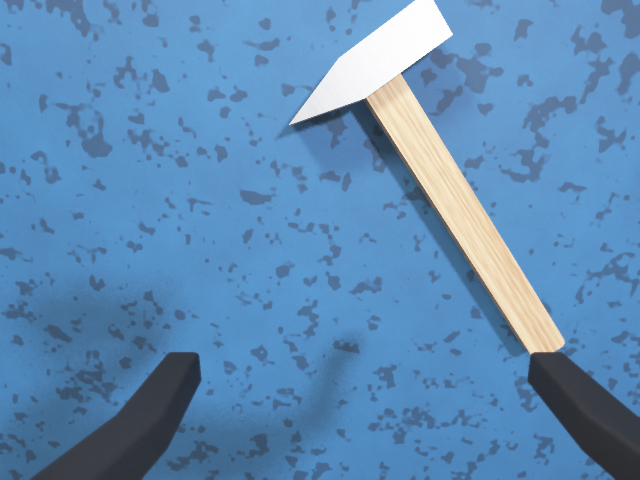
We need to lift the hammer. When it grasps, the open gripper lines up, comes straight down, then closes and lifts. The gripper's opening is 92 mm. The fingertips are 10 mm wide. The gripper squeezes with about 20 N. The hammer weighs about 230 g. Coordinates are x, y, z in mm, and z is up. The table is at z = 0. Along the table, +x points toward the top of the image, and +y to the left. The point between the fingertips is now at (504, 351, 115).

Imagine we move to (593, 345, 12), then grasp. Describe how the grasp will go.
It's held firmly, and lifts cleanly.

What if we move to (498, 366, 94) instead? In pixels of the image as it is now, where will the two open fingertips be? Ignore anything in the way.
(172, 349) and (450, 349)

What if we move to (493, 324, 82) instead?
(300, 347) and (557, 347)
